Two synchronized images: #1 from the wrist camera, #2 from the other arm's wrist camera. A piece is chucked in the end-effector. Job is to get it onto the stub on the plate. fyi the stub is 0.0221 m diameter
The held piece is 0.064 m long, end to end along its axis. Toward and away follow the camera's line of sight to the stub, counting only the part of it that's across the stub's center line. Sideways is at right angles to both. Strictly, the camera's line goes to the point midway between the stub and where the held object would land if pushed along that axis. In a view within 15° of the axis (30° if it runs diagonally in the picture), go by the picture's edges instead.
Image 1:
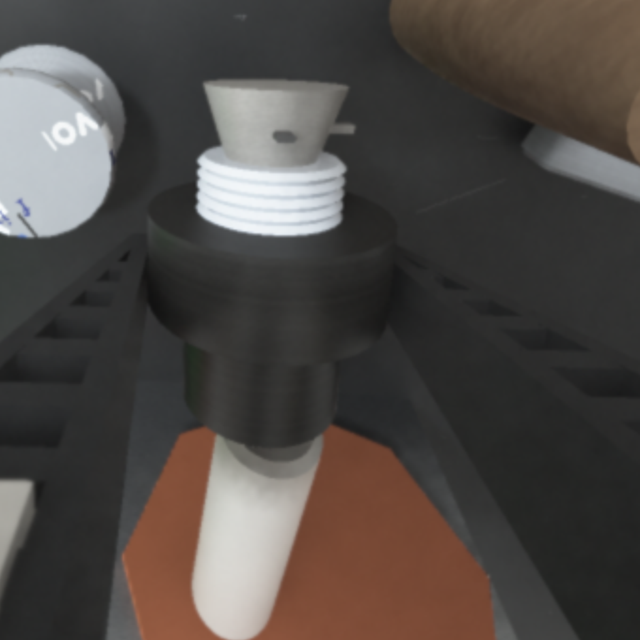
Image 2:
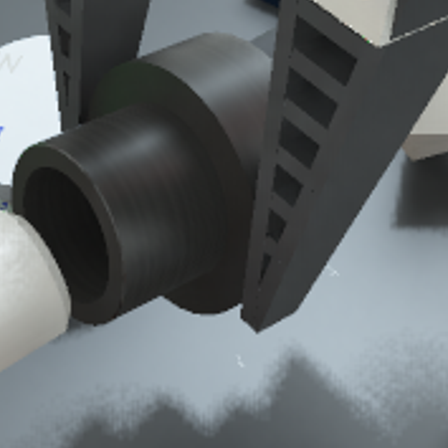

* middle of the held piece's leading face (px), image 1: [257, 389]
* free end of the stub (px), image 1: [272, 420]
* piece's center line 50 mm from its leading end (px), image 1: [270, 157]
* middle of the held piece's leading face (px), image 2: [64, 235]
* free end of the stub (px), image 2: [40, 265]
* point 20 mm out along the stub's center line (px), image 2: [142, 204]
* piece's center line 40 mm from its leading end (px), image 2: [242, 154]
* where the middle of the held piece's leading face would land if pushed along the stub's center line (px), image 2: [29, 256]
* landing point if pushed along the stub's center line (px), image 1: [253, 412]

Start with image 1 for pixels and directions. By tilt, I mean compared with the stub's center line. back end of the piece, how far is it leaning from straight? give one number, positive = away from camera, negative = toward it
+12°

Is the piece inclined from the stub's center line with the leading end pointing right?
yes

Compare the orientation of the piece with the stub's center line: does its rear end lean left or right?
left

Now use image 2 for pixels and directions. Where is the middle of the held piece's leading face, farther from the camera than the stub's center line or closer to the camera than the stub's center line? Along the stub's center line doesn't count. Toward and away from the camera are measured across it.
farther

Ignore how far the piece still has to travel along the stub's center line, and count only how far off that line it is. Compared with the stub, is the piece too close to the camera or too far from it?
Too far

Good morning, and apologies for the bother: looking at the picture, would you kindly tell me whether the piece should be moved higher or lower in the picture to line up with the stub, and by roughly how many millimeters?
Lower, by 2 mm

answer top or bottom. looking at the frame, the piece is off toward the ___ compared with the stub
top
